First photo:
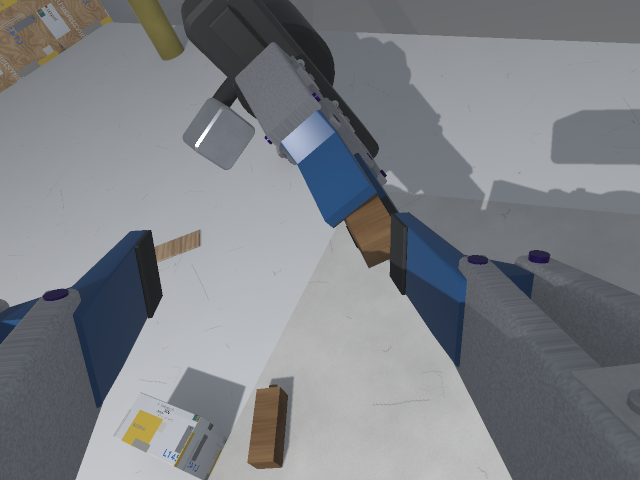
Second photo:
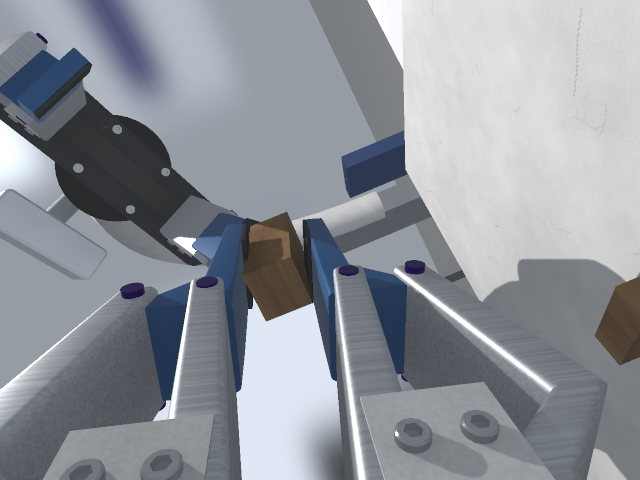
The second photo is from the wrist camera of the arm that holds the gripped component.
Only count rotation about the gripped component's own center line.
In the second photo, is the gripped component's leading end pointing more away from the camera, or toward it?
Away
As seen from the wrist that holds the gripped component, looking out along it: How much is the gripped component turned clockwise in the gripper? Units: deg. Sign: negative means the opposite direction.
-20
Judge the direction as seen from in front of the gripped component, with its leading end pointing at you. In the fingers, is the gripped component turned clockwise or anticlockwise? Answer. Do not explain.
Clockwise
